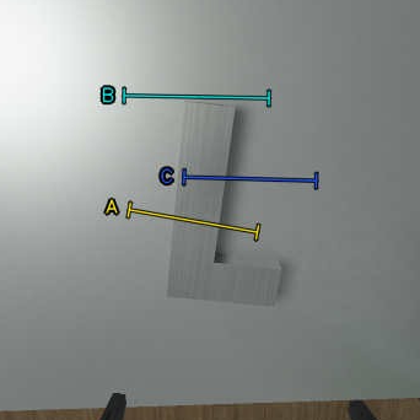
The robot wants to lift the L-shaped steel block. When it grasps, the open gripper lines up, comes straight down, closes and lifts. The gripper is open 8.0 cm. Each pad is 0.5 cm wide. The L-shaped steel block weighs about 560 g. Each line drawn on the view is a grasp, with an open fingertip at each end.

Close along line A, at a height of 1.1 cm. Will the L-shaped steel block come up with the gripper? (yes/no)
yes
